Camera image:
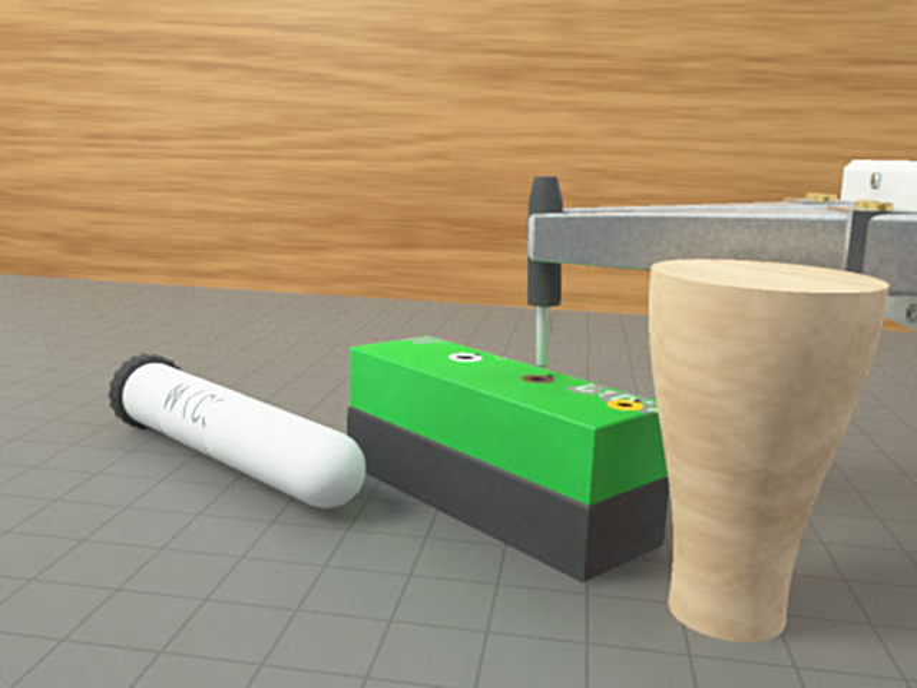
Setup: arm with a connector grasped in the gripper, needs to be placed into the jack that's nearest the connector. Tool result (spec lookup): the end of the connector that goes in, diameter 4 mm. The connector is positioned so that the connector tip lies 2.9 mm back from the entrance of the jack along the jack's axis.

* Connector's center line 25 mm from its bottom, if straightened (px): [548, 279]
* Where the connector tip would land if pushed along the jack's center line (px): [542, 375]
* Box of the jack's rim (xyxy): [530, 377, 545, 381]
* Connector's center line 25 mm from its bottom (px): [544, 279]
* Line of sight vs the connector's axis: 76.1°
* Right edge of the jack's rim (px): [545, 379]
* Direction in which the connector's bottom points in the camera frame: [0.01, 0.98, 0.22]
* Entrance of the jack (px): [537, 379]
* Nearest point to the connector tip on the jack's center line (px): [538, 369]
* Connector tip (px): [543, 365]
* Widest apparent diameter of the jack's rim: 16 px
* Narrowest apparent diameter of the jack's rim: 4 px

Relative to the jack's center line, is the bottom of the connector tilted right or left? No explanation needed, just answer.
Right

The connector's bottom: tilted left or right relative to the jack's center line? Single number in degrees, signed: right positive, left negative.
2.7

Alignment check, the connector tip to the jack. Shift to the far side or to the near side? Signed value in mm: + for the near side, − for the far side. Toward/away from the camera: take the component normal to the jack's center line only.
4.1

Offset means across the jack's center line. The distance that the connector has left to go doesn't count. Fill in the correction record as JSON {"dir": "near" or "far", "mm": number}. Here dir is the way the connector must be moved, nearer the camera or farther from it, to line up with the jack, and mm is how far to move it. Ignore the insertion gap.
{"dir": "near", "mm": 4.1}
